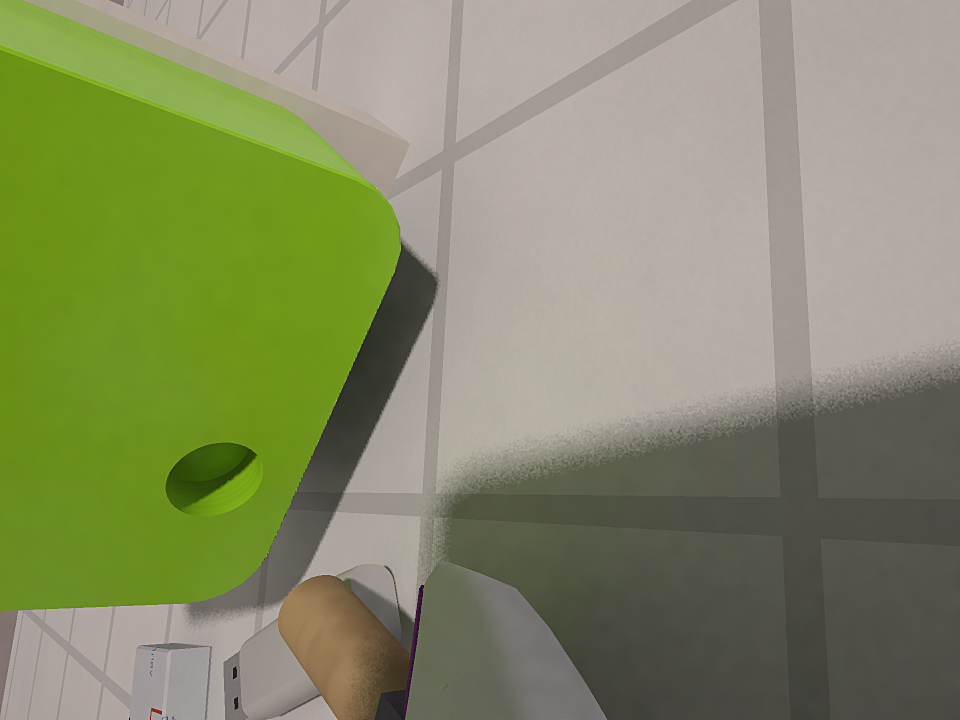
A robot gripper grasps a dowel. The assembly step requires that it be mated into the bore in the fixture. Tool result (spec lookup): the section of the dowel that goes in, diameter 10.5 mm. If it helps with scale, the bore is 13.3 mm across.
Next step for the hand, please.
Swing the dowel's rear end 9 degrees left and 16 degrees farther from the camera, pivoting on its tip. Shift the dowel 7 mm left and 12 mm closer to the camera. Then guide it straight in.

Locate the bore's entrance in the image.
[215, 480]

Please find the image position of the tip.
[315, 611]

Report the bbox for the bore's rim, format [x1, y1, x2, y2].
[165, 442, 262, 516]

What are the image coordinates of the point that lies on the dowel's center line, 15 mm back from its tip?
[364, 672]

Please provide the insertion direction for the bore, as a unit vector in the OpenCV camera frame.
[-0.46, -0.51, 0.72]

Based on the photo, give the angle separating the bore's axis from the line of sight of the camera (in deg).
41

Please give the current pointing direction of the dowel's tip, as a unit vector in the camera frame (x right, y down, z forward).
[-0.57, -0.21, 0.79]

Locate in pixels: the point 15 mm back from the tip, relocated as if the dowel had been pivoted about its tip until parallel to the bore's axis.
[352, 706]

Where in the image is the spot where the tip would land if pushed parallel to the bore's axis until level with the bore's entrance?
[278, 516]
